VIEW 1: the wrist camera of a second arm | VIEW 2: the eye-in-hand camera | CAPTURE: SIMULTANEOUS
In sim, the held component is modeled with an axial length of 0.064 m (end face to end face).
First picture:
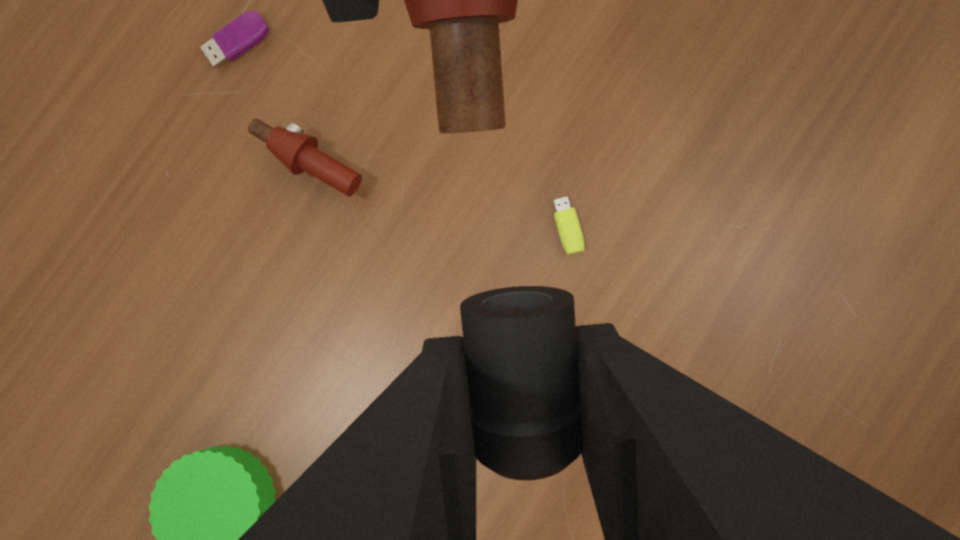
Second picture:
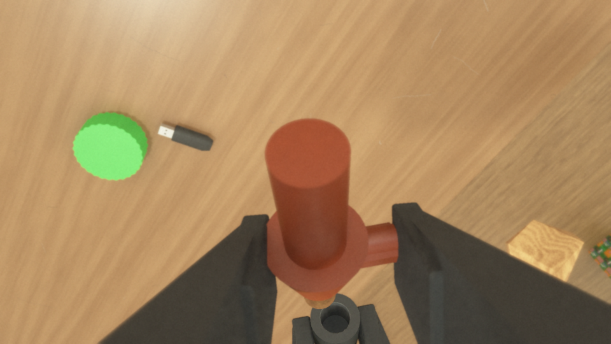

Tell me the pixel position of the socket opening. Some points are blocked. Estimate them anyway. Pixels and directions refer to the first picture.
(516, 300)
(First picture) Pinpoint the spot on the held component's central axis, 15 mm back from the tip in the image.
(462, 10)
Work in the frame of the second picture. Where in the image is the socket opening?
(335, 317)
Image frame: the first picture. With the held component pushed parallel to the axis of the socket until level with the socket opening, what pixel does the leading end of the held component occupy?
(487, 302)
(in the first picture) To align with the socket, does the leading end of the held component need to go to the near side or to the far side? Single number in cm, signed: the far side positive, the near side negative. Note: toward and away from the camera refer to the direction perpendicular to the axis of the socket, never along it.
-0.04
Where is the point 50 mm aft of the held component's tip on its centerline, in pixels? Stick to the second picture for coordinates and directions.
(311, 199)
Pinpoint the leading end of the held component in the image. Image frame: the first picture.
(472, 130)
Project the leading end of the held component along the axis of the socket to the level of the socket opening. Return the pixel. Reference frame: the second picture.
(322, 318)
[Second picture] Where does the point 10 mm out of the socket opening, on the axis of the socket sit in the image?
(334, 307)
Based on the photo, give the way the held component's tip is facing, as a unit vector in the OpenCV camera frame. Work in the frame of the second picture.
[0.05, 0.56, 0.83]
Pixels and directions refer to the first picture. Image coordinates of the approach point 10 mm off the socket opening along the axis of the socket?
(510, 229)
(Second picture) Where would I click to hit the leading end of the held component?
(319, 293)
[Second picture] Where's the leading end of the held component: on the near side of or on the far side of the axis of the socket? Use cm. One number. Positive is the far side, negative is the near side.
0.00
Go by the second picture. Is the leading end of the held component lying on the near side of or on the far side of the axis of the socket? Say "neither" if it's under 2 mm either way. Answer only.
neither
